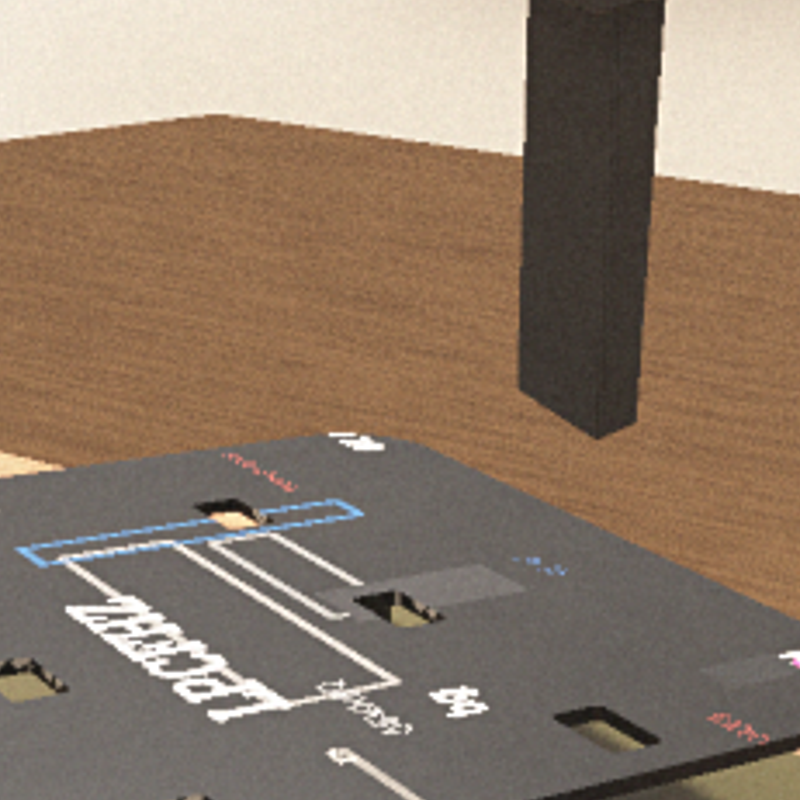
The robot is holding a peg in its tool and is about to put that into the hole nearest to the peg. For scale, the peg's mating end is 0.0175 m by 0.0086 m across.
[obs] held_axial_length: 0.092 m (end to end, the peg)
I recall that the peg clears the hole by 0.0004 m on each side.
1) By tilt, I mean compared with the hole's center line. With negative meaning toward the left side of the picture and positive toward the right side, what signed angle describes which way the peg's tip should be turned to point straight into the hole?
+3°
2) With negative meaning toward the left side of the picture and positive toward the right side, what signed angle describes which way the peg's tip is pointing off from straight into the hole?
-3°
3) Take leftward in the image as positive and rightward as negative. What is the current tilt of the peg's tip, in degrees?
3°
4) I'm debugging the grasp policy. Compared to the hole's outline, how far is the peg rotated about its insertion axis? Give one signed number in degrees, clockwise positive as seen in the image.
-11°
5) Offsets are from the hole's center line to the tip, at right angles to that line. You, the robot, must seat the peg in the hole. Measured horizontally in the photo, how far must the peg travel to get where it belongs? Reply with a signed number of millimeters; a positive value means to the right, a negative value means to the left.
+4.1 mm
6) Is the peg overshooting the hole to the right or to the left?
left
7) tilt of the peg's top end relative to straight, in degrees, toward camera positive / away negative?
+17°
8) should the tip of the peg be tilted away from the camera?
no
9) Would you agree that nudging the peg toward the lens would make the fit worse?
No
